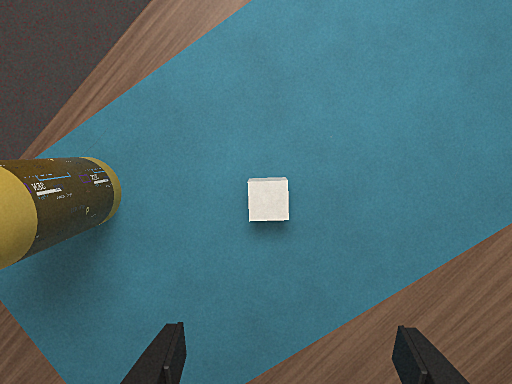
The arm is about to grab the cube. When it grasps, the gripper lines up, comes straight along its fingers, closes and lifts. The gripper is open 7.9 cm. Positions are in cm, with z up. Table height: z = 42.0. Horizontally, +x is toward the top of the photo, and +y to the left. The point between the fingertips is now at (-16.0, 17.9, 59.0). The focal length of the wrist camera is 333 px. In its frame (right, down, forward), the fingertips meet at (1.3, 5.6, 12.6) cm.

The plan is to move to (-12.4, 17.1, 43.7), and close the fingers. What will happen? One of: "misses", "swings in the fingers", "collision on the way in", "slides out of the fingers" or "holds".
holds

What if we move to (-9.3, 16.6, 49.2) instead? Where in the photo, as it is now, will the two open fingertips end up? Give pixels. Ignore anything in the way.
(238, 155) and (361, 156)

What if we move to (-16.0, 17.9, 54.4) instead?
(206, 288) and (359, 290)

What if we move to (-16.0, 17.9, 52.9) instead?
(210, 277) and (351, 278)
